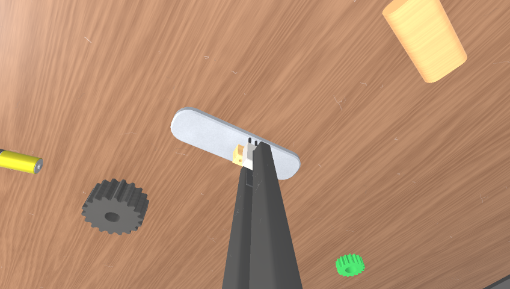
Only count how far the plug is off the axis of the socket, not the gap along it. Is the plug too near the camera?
Yes
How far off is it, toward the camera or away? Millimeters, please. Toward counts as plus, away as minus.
+28.8 mm
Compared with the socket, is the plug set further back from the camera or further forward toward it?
Further forward
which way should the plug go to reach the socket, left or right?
left
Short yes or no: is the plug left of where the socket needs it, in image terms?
No
